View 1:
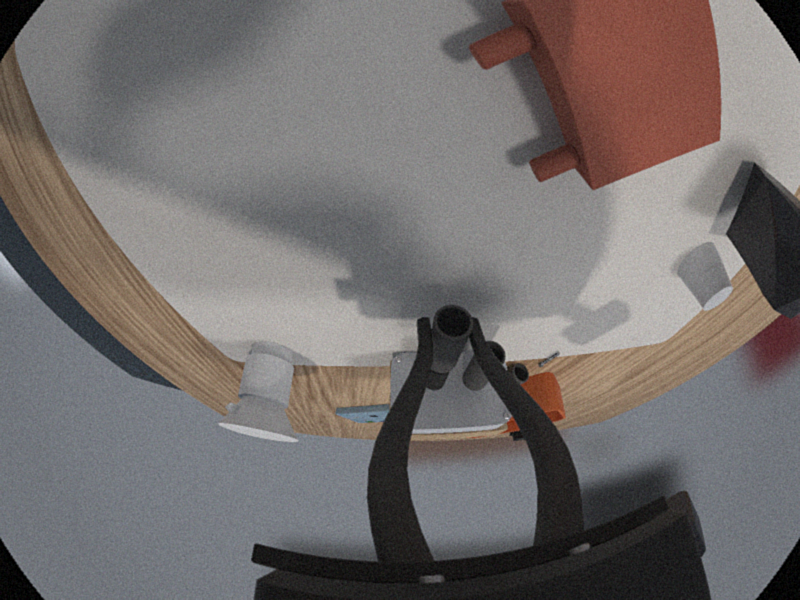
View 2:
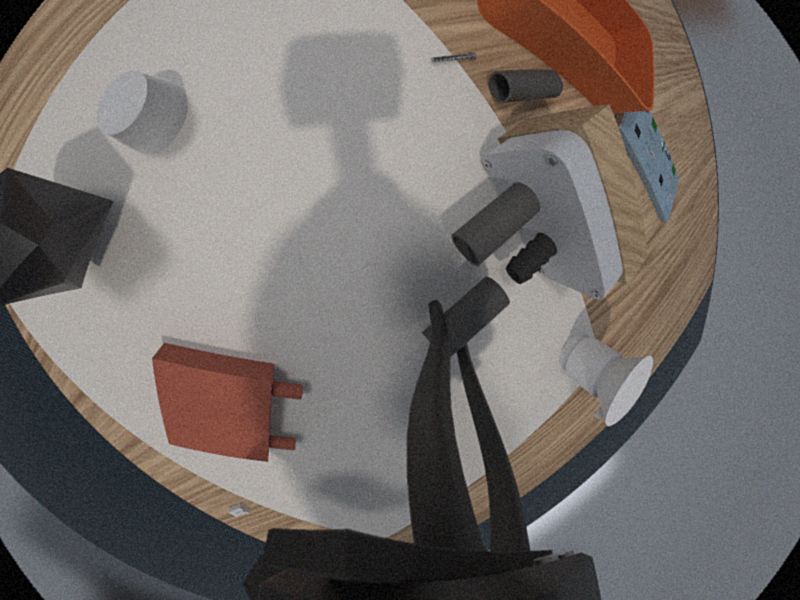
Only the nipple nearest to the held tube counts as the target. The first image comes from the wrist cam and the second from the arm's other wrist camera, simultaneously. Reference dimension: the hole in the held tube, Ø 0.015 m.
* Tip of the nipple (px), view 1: (439, 366)
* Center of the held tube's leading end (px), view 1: (441, 358)
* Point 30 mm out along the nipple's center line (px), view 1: (446, 343)
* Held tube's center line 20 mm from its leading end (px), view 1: (446, 342)
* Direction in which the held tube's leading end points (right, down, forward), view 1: [0.00, 0.57, 0.82]
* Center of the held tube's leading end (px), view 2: (497, 290)
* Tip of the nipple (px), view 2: (513, 275)
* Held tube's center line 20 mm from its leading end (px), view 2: (467, 317)
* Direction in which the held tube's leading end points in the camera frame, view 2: [0.76, -0.65, 0.01]
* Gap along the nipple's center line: 1.15 cm
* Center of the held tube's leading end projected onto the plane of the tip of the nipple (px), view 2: (513, 275)
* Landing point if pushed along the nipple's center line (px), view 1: (439, 366)
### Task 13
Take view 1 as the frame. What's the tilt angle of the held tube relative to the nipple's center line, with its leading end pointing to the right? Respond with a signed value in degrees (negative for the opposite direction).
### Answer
0
